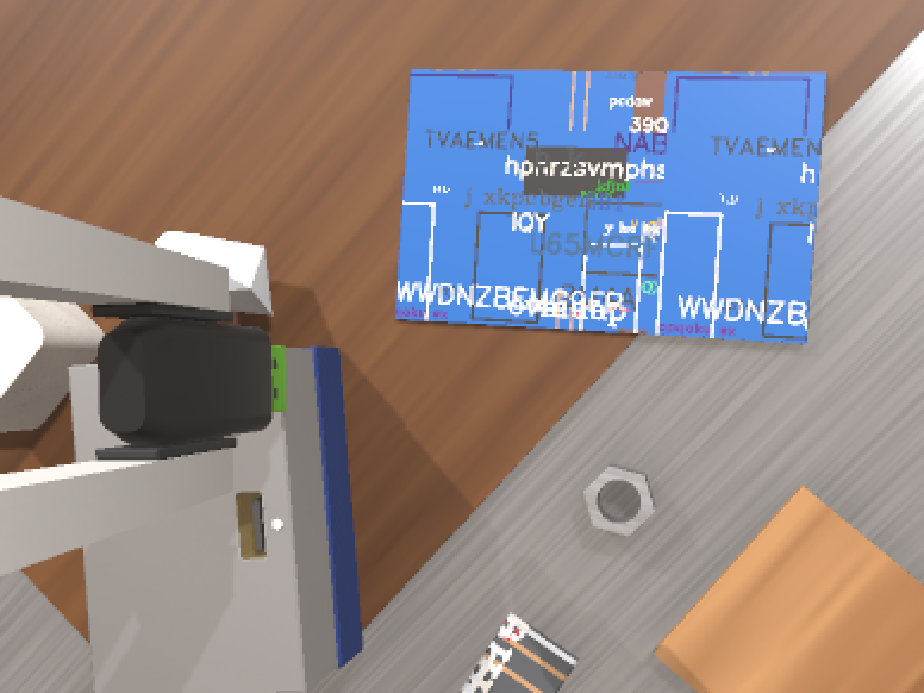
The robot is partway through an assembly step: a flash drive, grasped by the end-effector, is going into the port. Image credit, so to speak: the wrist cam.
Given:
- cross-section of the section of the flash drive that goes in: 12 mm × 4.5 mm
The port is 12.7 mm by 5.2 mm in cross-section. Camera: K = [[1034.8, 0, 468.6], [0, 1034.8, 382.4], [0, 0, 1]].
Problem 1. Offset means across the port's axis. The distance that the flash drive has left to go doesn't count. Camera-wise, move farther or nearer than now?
Farther

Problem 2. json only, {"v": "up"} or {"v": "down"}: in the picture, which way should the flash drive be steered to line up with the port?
{"v": "down"}

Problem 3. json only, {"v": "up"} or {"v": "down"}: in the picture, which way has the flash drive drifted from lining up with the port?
{"v": "up"}

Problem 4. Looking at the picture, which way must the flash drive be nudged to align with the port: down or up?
Down
